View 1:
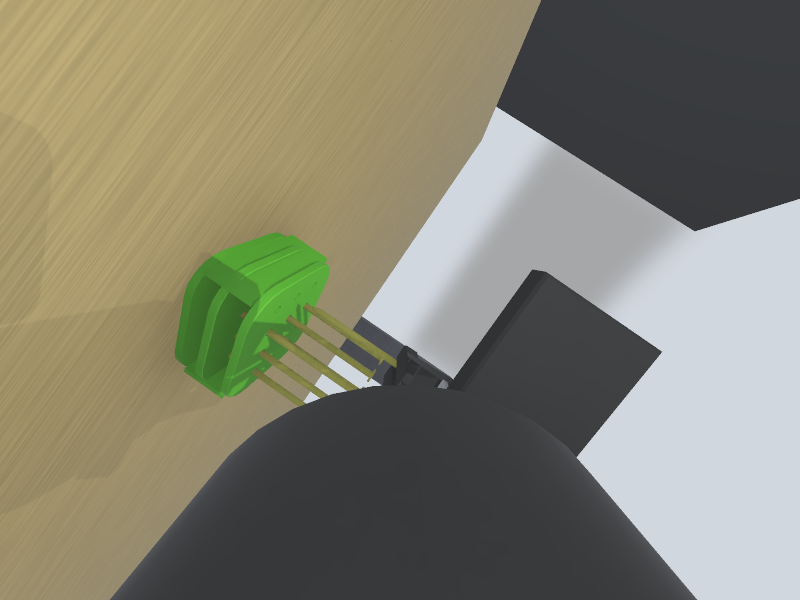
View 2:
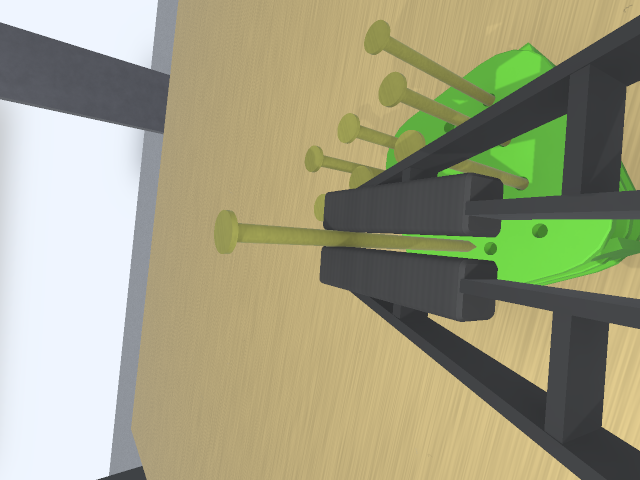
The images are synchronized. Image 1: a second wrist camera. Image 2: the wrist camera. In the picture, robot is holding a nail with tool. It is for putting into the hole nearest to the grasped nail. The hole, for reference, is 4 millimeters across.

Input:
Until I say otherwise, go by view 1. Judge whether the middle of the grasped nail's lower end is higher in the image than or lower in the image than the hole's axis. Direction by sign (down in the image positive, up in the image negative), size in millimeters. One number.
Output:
0.1
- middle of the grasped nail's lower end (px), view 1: [311, 306]
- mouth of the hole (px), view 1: [297, 296]
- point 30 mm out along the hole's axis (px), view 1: [349, 332]
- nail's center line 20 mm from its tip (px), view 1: [346, 330]
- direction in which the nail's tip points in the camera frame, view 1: [-0.83, -0.55, 0.05]
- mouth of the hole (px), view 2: [490, 248]
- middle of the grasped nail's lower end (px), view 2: [475, 246]
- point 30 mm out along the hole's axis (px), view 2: [430, 244]
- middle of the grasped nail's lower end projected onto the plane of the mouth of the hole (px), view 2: [490, 247]
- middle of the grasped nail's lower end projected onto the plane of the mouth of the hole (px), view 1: [297, 296]

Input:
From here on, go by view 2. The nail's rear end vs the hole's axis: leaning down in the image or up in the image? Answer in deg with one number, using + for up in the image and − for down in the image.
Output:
-0.4

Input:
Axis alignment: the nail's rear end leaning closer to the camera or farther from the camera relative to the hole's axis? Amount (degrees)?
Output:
0.2 degrees closer
